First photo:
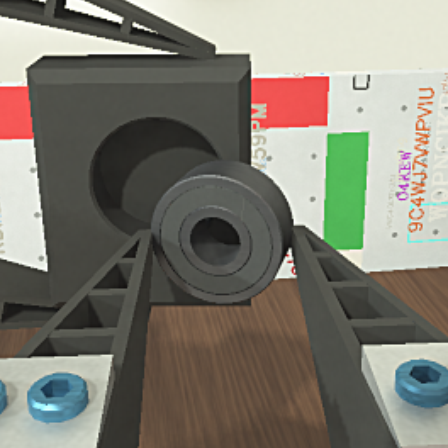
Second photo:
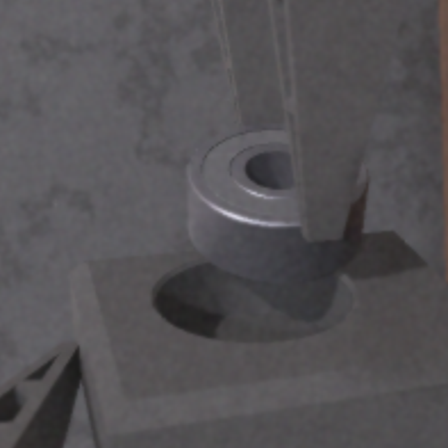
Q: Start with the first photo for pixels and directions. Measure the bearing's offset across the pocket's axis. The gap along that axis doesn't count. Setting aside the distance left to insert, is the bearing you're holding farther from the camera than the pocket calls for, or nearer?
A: Farther
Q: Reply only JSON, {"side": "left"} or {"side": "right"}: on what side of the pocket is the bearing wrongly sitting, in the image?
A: {"side": "right"}
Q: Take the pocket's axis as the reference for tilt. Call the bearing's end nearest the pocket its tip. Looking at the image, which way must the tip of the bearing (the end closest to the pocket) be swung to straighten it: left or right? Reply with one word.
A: left
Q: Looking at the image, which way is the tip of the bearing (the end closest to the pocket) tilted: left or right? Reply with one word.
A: right
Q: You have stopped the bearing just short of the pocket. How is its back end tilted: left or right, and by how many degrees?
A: Left, 15°
